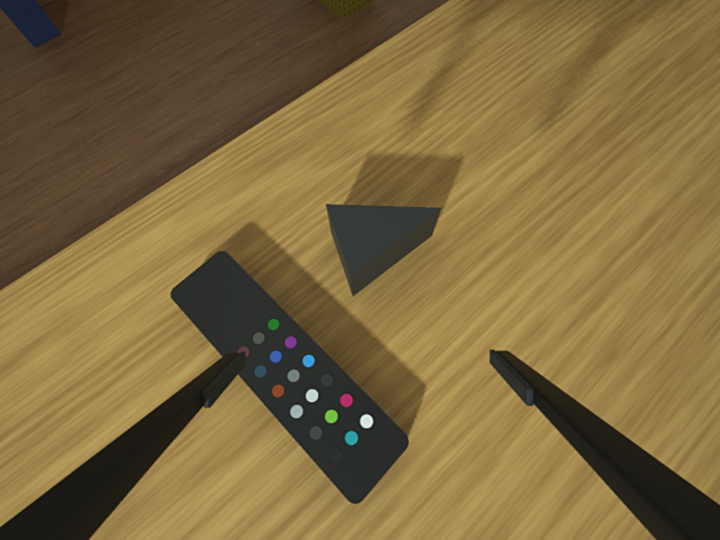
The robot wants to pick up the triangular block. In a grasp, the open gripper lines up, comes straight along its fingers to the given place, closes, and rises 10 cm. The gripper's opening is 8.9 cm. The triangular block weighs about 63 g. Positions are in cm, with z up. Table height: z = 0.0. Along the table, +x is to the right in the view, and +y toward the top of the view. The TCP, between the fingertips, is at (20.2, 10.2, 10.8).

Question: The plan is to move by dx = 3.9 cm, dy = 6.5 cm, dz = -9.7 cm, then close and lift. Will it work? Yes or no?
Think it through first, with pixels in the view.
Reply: Open fingertips: (358, 284) and (494, 283)
Their height above the table: 1.1 cm
Way in: a finger hits the triangular block at (351, 284).
Answer: No

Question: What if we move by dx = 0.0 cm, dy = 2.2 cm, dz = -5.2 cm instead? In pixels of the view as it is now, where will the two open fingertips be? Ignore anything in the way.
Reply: (280, 333) and (454, 331)

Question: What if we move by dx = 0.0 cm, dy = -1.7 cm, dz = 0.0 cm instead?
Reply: (240, 406) and (495, 405)
